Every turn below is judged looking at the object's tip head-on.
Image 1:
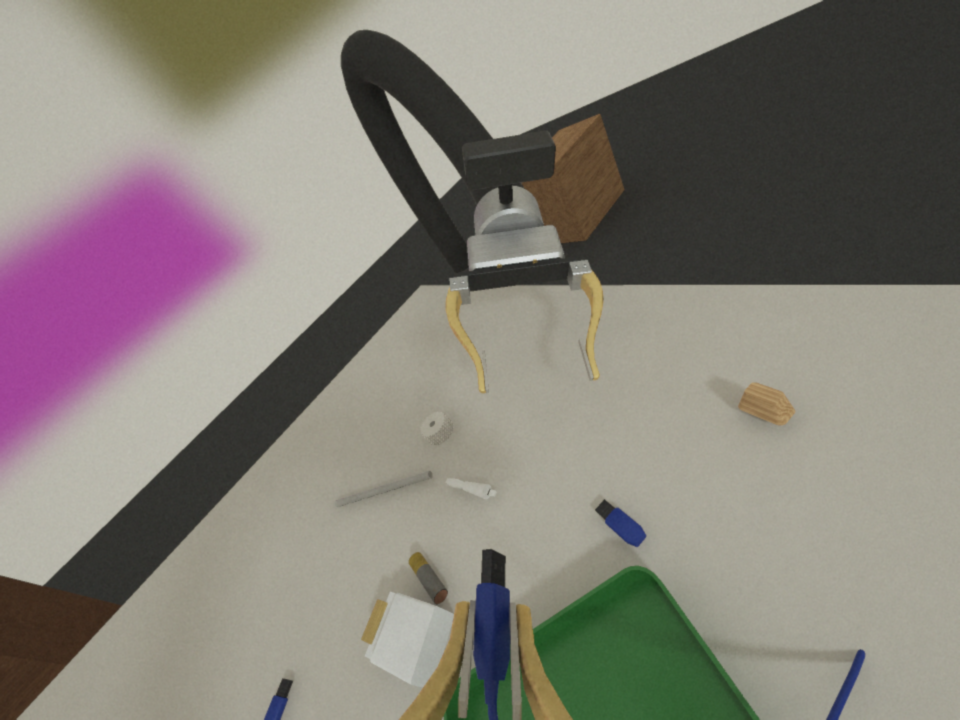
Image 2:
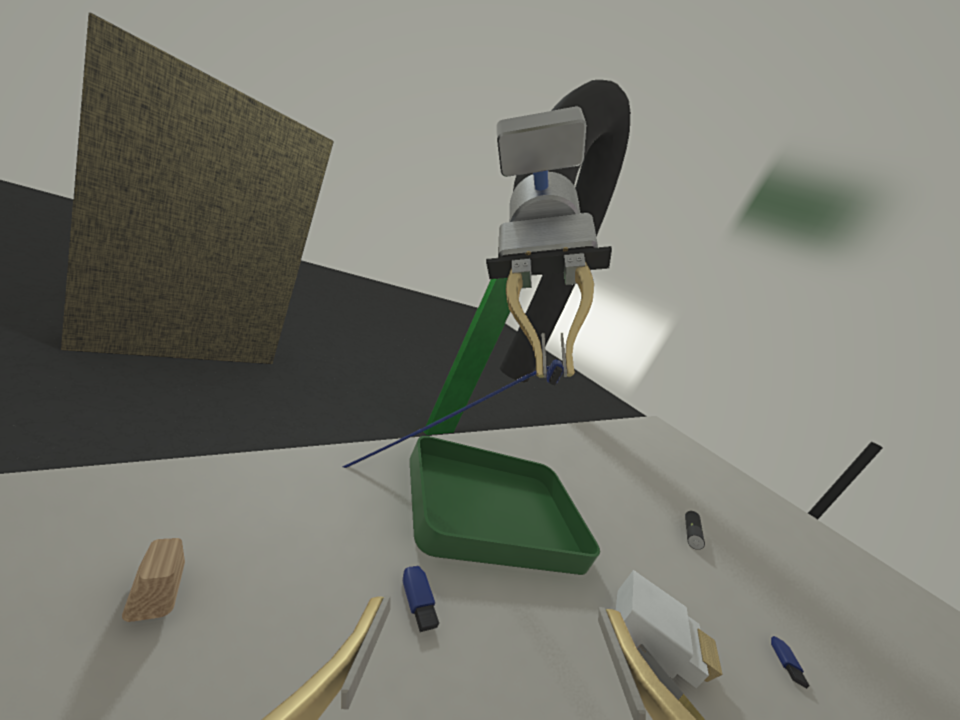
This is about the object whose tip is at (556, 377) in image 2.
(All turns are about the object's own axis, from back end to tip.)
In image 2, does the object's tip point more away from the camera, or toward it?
Toward
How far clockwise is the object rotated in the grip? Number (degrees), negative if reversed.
29.7
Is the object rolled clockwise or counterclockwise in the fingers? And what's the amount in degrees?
29.7° clockwise
